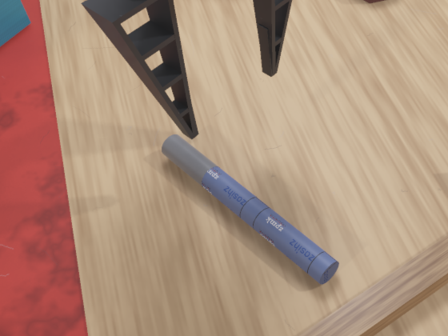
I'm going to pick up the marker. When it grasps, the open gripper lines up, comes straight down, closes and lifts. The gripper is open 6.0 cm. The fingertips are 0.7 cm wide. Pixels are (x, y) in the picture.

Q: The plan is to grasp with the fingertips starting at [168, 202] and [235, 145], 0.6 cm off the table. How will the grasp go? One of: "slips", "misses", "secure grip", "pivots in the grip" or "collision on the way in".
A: secure grip
